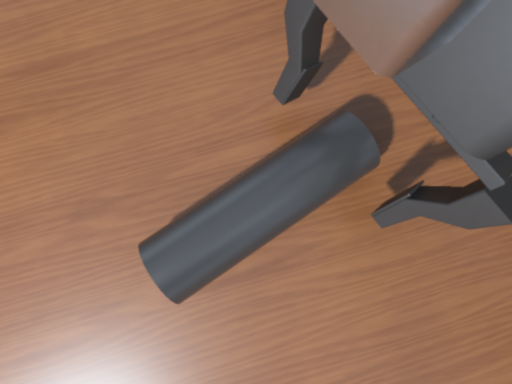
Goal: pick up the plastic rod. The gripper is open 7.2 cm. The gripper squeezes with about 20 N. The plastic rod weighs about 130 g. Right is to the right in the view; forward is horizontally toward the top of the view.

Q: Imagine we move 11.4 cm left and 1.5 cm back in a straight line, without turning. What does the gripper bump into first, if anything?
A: The plastic rod
